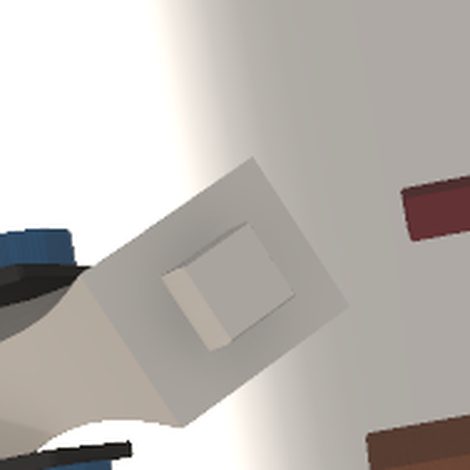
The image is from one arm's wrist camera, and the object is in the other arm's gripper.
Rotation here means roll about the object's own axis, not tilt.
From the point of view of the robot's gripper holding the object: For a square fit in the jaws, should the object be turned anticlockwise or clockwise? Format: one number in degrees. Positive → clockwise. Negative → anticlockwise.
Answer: -25
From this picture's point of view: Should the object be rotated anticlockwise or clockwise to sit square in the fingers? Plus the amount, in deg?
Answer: Clockwise, 25 degrees
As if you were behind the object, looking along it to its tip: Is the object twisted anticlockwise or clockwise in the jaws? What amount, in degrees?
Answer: Clockwise, 25 degrees
